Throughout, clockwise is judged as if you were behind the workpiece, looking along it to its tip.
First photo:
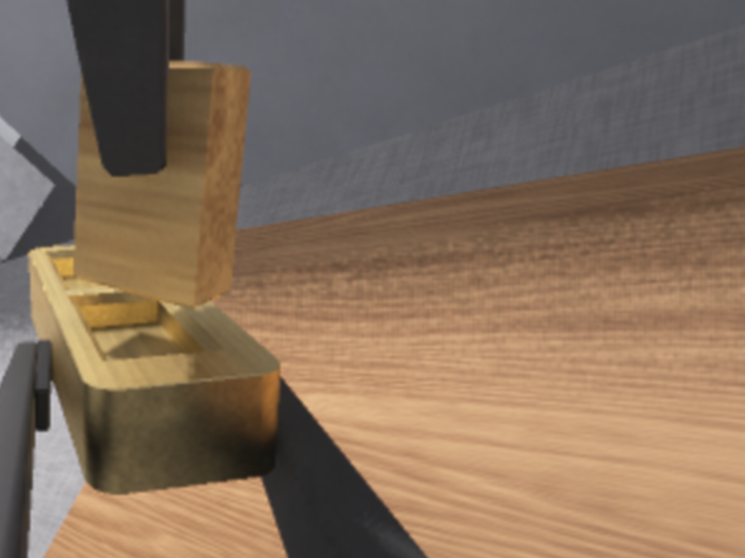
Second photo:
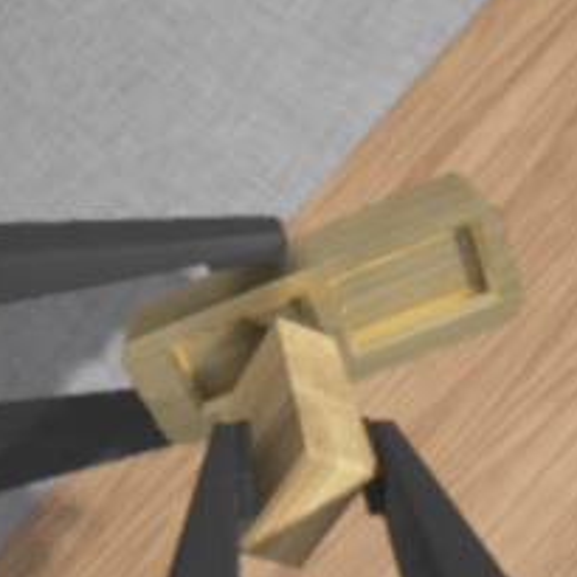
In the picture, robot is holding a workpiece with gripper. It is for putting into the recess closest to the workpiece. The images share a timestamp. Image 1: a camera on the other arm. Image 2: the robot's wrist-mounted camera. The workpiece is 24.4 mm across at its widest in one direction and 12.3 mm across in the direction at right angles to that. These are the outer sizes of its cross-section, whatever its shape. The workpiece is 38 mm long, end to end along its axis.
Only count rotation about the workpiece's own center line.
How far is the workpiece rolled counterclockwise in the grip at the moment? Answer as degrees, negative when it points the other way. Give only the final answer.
-26.5
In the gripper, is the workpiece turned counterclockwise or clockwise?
clockwise
